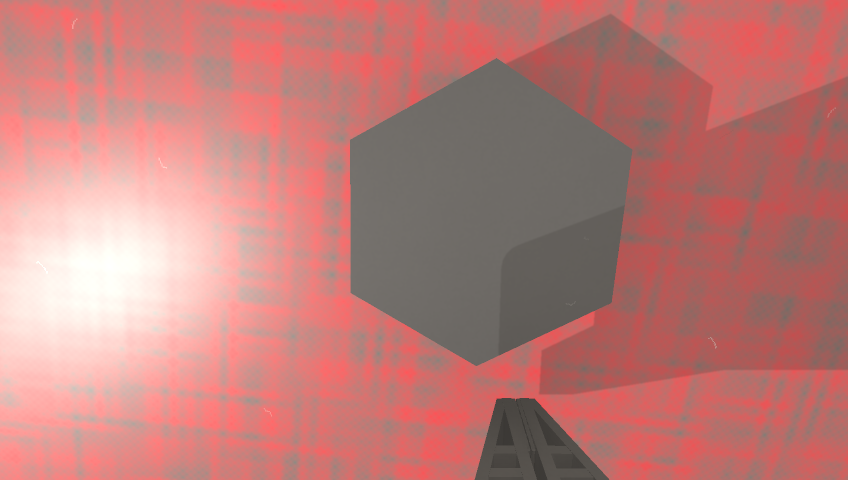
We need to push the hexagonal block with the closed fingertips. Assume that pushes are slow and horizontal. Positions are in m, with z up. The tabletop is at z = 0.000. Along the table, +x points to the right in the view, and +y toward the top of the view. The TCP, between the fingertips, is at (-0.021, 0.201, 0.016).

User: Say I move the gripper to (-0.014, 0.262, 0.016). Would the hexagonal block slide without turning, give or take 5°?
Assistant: No.

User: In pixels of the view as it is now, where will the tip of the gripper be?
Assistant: (558, 170)

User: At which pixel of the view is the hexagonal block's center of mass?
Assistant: (477, 208)

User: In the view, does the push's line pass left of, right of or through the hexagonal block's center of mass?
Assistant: Right of it
